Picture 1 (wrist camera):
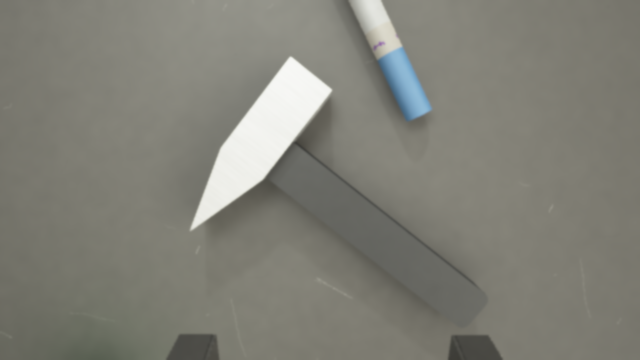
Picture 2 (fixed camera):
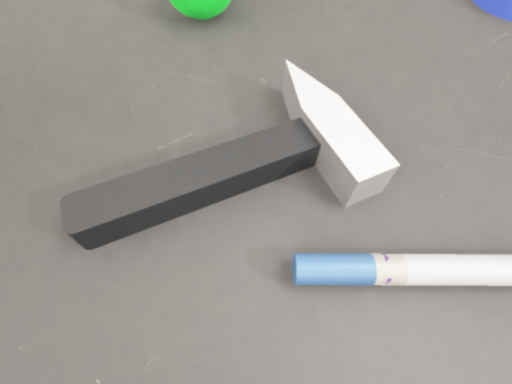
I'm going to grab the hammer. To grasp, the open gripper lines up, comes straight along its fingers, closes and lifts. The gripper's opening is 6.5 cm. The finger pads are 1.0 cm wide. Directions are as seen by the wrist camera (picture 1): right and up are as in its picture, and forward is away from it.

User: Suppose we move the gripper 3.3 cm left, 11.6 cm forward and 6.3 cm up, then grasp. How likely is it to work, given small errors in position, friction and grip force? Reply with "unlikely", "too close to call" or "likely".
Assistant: too close to call

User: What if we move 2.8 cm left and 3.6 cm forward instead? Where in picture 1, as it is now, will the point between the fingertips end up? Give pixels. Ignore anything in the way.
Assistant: (254, 307)

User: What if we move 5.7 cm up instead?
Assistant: (333, 145)
